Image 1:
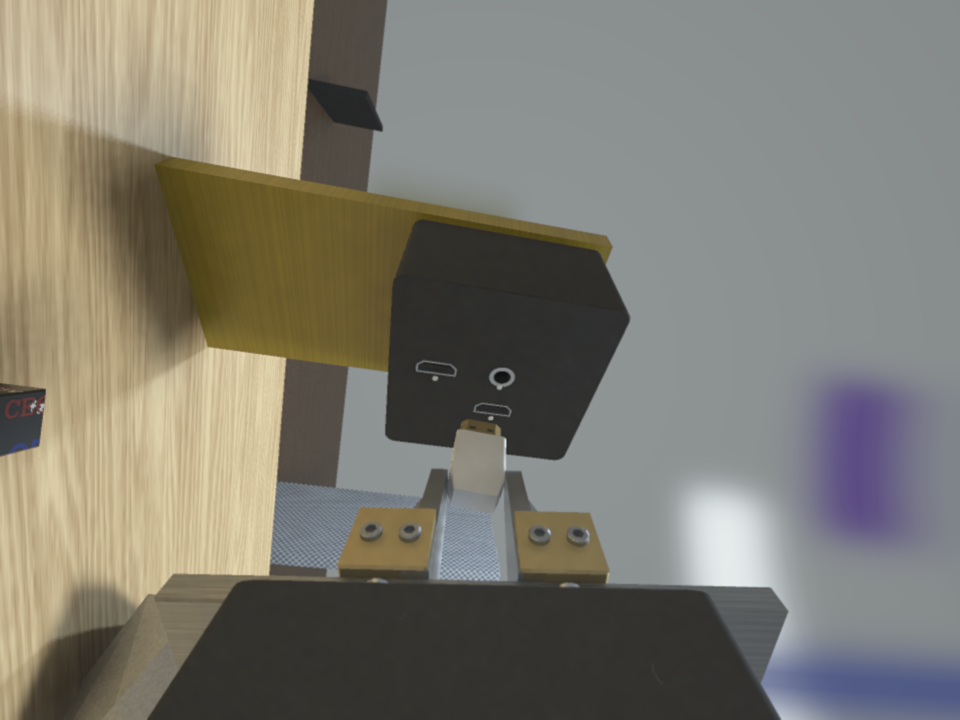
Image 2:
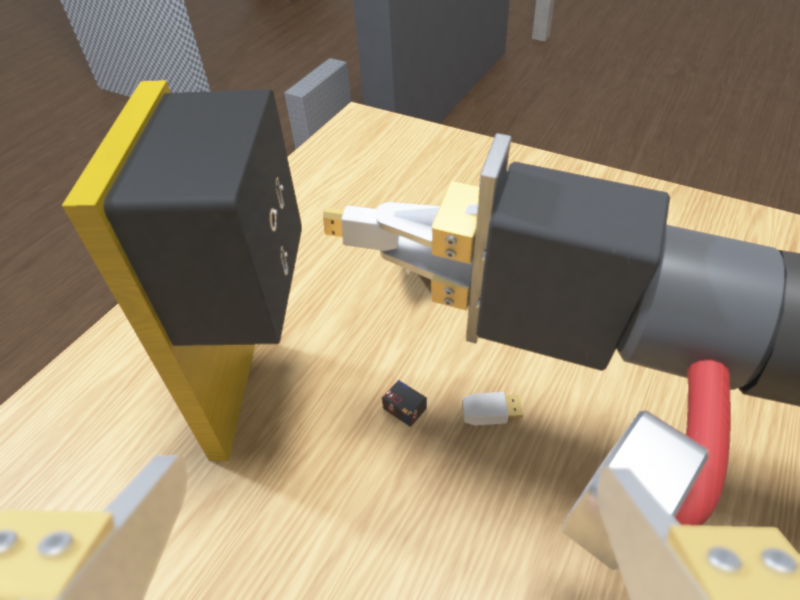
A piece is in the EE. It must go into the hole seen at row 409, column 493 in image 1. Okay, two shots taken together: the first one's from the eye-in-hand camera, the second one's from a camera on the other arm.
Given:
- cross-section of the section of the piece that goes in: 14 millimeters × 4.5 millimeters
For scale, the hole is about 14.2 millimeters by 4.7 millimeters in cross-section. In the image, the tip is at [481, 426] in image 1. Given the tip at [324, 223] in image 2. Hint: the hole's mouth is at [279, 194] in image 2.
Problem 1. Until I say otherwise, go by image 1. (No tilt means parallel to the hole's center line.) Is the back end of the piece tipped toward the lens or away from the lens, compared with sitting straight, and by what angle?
Toward the lens, 9°
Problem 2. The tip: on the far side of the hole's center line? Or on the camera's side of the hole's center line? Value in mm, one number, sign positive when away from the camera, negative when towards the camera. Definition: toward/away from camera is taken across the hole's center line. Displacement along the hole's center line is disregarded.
-13.6
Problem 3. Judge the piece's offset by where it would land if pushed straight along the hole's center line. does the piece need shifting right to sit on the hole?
yes
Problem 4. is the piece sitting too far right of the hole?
no
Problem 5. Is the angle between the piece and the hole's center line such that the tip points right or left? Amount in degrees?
right, 3 deg
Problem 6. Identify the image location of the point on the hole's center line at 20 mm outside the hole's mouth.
[493, 448]
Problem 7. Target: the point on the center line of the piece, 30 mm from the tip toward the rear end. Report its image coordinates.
[474, 491]
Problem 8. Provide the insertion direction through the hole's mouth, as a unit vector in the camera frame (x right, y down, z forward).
[0.01, -0.63, 0.77]
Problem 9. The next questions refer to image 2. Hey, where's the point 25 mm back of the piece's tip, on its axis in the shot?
[379, 230]
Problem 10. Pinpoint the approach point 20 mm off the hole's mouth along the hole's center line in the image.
[322, 193]
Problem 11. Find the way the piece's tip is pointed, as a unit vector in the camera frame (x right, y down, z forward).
[-0.99, -0.15, 0.09]
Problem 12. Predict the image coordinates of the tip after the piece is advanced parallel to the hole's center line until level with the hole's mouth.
[278, 224]
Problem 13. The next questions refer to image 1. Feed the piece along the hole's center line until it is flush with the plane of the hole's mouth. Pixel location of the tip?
[481, 385]
